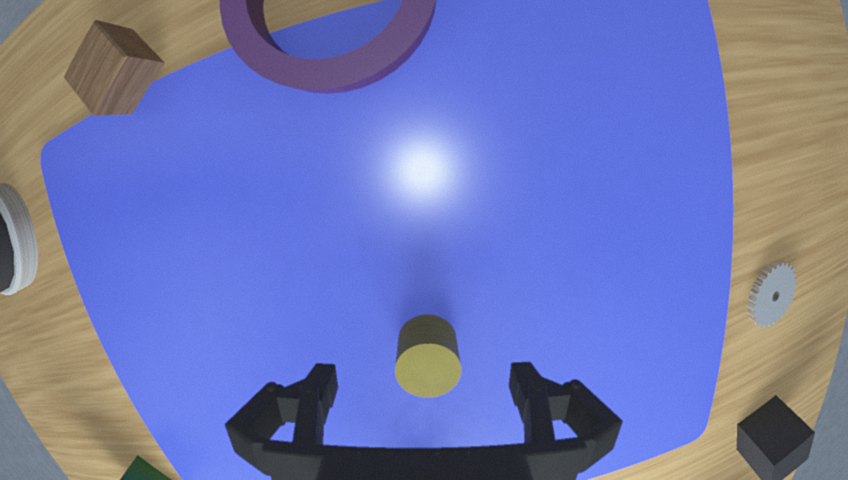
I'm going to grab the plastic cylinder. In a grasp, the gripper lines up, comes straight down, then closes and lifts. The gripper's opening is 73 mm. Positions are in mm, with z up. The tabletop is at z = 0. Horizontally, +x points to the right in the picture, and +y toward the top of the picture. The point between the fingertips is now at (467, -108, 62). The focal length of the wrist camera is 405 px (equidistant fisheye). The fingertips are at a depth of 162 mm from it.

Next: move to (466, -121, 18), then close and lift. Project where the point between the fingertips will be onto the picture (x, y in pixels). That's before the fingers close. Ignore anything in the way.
(421, 348)

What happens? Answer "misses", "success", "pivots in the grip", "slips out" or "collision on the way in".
success
